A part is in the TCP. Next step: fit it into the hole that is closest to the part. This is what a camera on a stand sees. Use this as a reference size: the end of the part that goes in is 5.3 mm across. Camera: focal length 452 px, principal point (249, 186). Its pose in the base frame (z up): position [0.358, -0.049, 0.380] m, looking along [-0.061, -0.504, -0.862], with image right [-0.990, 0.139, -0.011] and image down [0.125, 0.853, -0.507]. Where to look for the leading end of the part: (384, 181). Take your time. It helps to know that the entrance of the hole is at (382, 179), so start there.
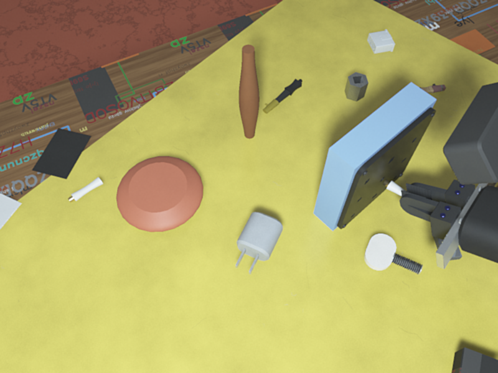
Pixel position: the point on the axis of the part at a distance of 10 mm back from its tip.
(394, 188)
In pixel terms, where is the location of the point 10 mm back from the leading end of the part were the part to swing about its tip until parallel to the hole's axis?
(393, 189)
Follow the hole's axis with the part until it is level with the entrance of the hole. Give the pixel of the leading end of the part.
(382, 180)
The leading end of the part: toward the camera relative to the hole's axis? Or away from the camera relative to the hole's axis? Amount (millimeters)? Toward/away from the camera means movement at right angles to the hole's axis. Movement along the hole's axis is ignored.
Can't tell exactly from this view: probably between 8 mm toward and 11 mm away. I'd look again from closer, or from another side.
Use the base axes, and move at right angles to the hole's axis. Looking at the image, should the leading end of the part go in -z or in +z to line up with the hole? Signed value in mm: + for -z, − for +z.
-1
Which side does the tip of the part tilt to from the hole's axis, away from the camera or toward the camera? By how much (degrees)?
Can't tell exactly from this view: probably between 24° toward and 14° away. I'd look again from closer, or from another side.
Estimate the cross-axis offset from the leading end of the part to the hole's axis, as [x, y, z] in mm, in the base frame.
[0.1, 0.1, 1.3]
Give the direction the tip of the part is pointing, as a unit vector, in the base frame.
[0.69, -0.72, 0.01]
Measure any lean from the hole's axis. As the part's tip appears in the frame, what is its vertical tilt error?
Tip tilted down
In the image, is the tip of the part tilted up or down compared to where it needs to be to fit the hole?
down
